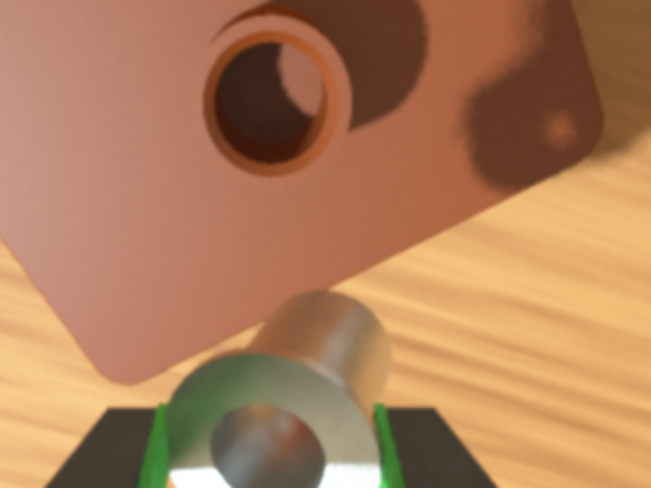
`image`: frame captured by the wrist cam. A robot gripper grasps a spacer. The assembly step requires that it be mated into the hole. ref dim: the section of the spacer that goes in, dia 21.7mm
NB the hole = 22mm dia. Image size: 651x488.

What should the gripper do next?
Tilt the spacer's tail end 17° right, pivoting on its leading end. Shift the spacer 0.0088 m left and 0.0299 m up in the image. Then push it straight in.
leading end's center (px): [325, 354]
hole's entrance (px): [270, 107]
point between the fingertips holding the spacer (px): [271, 430]
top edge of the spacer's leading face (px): [327, 290]
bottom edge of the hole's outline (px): [270, 166]
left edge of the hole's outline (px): [213, 107]
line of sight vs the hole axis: 9°
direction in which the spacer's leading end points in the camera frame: [0.29, -0.51, 0.81]
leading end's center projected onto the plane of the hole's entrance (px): [312, 260]
